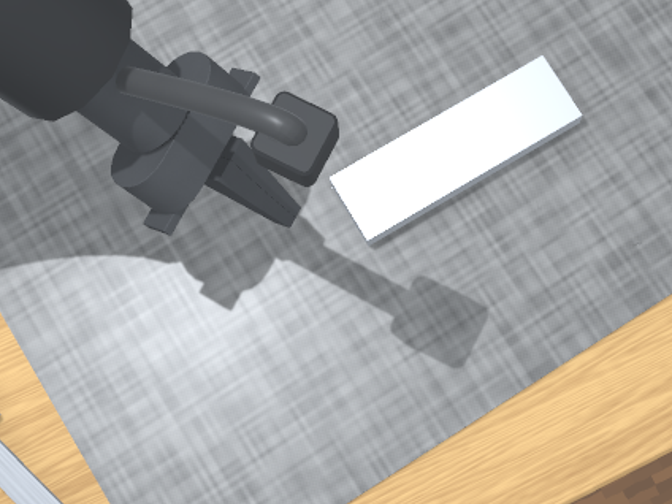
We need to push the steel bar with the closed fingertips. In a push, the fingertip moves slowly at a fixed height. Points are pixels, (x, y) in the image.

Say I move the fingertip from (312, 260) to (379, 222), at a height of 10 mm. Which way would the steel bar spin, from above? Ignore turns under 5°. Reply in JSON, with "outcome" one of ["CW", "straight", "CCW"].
{"outcome": "straight"}
